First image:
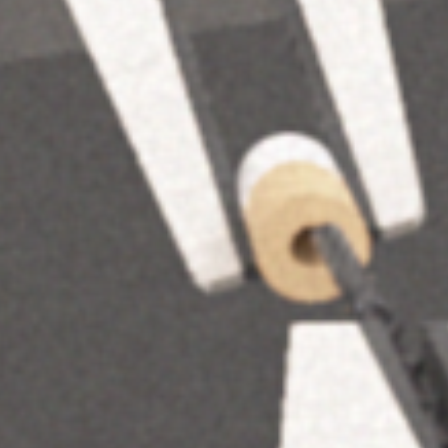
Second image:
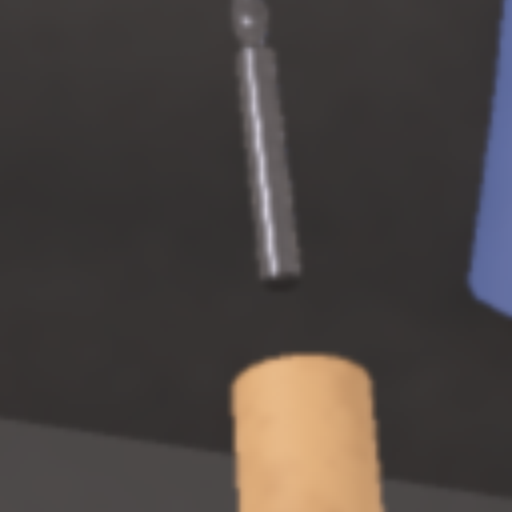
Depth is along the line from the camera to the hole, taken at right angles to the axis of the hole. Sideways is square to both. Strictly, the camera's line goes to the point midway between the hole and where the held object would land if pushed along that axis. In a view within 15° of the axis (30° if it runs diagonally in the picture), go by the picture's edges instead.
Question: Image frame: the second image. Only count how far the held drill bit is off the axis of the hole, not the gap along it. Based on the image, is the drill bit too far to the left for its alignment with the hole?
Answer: Yes
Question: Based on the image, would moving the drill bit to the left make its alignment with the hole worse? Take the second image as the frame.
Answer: Yes
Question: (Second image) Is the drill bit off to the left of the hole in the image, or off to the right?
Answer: It's off to the left.
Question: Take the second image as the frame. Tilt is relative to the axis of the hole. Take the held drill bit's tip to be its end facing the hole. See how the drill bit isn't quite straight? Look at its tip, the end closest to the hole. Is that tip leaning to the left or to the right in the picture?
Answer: Right
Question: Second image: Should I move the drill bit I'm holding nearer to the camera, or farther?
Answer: I should move it farther.
